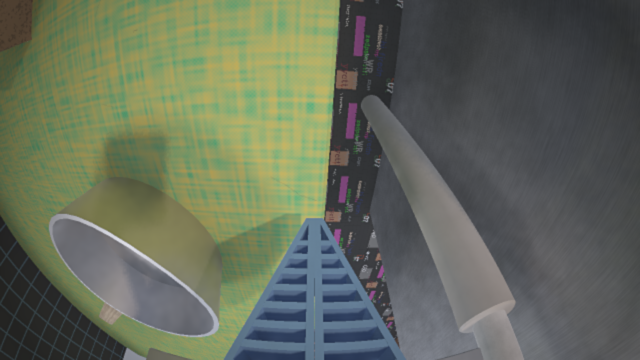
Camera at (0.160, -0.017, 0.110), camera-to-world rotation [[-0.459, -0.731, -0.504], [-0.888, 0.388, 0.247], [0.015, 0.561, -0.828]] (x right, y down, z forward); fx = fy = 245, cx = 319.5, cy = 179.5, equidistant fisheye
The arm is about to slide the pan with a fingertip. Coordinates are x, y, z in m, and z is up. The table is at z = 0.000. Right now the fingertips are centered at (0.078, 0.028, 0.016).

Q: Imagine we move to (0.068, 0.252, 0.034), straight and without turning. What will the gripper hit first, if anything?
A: The pan

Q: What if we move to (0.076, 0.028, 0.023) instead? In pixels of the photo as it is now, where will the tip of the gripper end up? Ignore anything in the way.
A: (316, 237)
